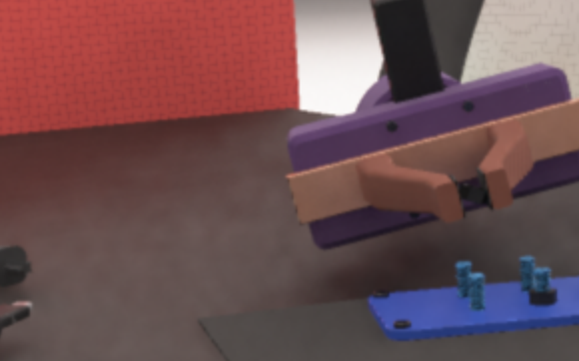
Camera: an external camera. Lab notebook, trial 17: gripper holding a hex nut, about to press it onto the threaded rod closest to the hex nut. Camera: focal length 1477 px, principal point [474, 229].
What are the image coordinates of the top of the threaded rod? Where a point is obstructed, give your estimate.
[476, 275]

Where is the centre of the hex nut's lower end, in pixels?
[471, 200]

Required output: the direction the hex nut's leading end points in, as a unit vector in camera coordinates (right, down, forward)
[-0.31, 0.94, 0.12]

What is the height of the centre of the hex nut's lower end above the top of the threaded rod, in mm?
28

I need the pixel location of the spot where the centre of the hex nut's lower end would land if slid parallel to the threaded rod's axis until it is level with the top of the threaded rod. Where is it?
[474, 276]

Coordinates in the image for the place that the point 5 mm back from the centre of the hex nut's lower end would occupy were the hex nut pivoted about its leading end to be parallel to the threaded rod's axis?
[470, 187]

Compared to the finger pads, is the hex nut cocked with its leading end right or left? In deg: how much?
Hard to tell from this view: somewhere between 55.0° left and 22.0° left. I'd look again from closer, or from another side.

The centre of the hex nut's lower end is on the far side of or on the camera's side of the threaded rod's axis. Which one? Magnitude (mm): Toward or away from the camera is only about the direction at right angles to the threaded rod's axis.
Can't tell exactly from this view: probably between 9 mm to the camera's side and 6 mm to the far side. I'd look again from closer, or from another side.

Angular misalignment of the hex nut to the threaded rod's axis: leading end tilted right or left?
left

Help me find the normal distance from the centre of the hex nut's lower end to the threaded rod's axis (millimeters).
2
